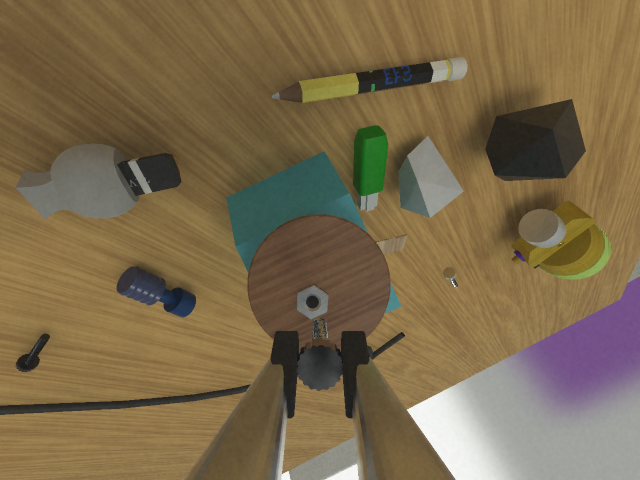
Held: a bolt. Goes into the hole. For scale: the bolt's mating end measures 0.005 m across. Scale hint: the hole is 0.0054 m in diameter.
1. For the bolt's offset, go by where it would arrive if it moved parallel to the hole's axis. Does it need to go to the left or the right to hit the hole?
left
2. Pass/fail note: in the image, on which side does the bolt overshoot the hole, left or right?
Right
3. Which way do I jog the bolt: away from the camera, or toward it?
toward
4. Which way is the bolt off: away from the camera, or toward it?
away
